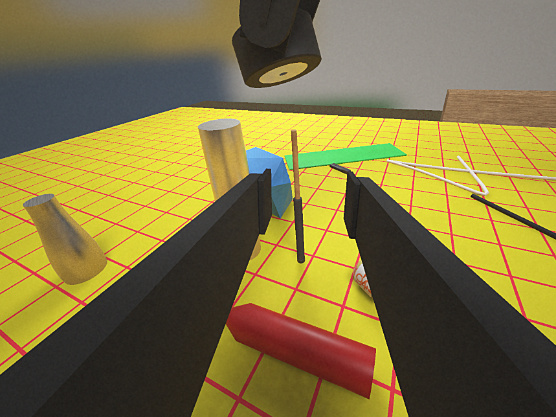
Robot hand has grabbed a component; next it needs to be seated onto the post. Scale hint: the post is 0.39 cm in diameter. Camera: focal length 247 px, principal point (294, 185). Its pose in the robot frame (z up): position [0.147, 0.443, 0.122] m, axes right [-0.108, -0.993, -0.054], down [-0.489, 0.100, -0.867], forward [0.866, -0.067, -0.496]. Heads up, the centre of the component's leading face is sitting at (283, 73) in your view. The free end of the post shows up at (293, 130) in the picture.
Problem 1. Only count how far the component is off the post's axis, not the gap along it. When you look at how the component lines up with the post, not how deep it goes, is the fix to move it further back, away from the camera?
Yes
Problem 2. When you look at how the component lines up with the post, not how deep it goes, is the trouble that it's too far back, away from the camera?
No
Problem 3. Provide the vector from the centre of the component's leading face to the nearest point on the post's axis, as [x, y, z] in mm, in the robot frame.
[6.6, -4.5, 0.0]
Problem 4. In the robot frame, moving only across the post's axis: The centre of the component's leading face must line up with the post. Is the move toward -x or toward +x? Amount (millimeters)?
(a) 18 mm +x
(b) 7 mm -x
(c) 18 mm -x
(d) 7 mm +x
d
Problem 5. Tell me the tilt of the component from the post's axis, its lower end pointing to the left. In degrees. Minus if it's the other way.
-13
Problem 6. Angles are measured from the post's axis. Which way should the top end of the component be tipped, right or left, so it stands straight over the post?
It should be tipped right.
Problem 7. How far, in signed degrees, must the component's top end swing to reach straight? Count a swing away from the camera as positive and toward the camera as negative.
-20°
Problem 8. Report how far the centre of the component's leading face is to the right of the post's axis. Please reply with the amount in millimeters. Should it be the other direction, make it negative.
-4
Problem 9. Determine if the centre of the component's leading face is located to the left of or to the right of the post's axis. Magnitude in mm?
left, 4 mm
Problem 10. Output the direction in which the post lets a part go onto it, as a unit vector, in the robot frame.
[0.00, 0.00, -1.00]
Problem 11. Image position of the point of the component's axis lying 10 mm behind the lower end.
(278, 54)
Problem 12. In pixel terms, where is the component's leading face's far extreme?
(287, 82)
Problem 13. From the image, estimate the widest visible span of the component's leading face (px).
81 px
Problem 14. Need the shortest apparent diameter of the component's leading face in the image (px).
23 px
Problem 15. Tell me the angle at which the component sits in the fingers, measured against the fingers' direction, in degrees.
42 deg
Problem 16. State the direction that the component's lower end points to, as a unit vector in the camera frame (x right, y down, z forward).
[0.28, 0.95, 0.16]
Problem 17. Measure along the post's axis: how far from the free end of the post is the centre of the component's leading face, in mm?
34 mm
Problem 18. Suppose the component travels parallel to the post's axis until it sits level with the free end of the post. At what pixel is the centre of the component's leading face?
(287, 134)
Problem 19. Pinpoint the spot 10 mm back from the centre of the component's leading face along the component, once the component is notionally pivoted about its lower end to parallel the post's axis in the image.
(281, 52)
